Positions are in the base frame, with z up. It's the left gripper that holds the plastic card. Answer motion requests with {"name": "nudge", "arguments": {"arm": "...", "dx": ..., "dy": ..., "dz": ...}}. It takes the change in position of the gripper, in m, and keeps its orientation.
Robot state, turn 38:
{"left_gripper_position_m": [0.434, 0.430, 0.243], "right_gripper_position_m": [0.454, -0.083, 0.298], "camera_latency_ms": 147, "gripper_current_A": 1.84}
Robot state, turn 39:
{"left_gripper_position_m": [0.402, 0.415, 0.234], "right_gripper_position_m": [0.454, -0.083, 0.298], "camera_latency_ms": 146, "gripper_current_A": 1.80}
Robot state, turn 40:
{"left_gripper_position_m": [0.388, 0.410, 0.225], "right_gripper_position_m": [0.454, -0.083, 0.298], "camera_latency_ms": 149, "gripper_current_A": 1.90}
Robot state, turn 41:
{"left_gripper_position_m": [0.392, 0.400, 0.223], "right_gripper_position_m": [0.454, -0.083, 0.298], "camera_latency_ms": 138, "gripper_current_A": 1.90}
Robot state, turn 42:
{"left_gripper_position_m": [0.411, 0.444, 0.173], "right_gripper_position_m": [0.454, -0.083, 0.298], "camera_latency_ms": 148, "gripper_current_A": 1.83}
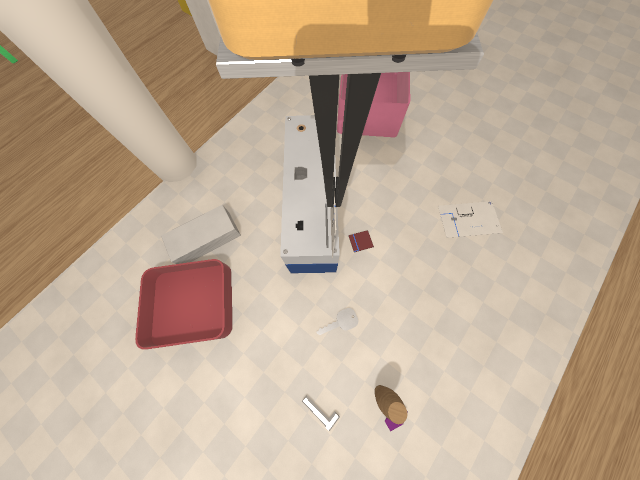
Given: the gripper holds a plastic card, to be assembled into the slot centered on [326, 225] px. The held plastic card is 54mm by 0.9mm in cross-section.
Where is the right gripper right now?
[0.454, -0.083, 0.298]
